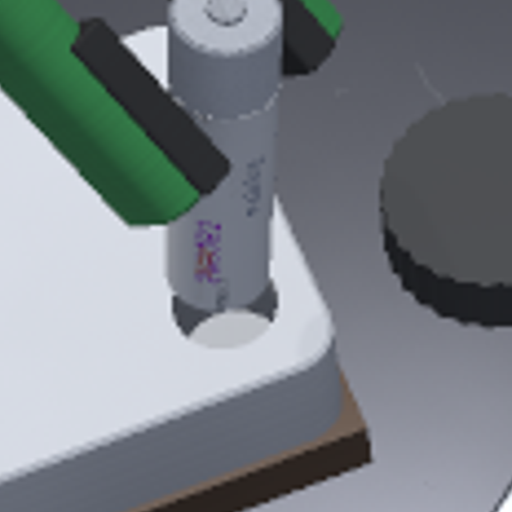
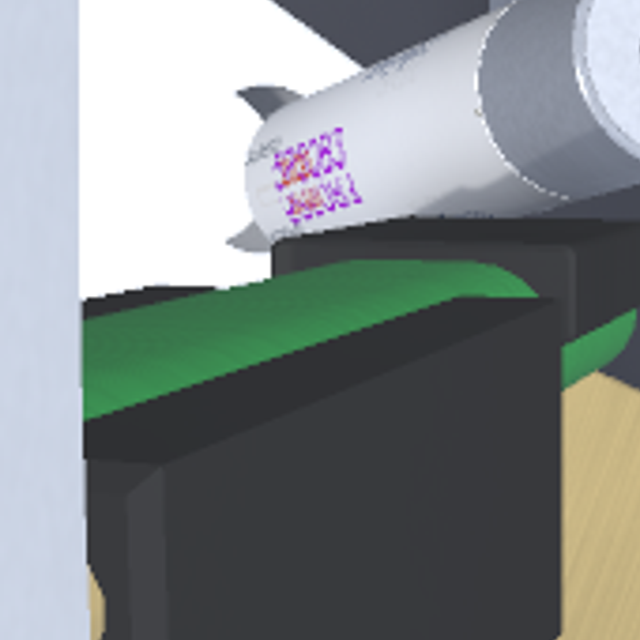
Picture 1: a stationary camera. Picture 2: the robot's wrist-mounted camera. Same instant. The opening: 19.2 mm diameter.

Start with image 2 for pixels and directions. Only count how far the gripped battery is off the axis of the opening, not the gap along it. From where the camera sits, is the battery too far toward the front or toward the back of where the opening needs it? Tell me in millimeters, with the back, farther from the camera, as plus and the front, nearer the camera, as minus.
+0.9 mm
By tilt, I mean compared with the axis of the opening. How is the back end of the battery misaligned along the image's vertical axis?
Tilted up
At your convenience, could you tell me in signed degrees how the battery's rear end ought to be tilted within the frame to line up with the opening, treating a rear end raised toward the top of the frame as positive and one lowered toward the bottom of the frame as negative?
-10.8°
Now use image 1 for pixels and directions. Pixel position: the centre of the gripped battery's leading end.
[217, 272]
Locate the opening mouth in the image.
[224, 303]
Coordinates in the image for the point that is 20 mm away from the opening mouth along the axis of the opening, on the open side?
[213, 244]
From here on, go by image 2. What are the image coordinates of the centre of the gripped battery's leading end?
[320, 183]
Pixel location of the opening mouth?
[266, 169]
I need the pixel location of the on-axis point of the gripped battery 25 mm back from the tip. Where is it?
[431, 142]
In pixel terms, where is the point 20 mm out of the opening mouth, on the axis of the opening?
[343, 174]
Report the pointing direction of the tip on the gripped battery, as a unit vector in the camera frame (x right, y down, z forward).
[-0.58, 0.19, 0.79]
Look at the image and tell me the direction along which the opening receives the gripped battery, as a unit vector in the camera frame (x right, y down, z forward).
[-0.58, 0.00, 0.81]
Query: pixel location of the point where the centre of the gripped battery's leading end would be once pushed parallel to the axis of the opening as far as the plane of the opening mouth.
[272, 179]
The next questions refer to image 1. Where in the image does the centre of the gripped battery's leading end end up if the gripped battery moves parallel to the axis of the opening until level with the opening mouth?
[224, 309]
